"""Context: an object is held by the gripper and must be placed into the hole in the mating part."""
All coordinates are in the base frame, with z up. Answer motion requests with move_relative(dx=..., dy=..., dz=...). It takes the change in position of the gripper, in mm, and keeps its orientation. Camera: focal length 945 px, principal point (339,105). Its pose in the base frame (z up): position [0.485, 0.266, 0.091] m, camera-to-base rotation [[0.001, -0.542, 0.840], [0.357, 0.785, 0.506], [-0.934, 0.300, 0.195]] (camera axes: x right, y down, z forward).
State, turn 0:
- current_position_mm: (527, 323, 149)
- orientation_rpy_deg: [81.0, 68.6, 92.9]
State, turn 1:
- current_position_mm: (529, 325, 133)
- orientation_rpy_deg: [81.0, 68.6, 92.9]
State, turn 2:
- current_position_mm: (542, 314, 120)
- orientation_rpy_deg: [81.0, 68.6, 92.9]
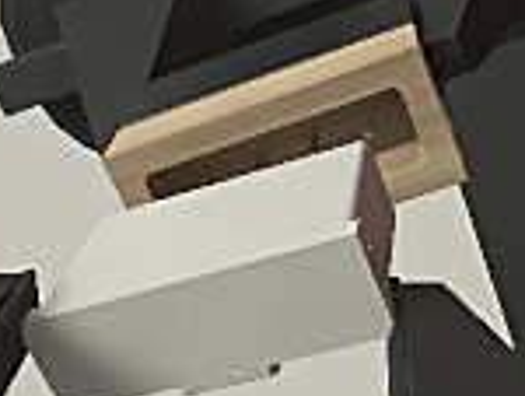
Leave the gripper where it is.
move_relative(dx=0, dy=0, dz=0)
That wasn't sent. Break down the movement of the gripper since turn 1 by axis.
(13, -11, -13)
